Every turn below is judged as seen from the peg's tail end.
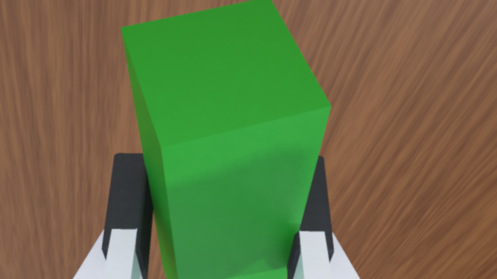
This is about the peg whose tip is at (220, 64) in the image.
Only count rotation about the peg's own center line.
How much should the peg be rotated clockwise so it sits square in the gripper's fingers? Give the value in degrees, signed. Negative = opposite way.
-18
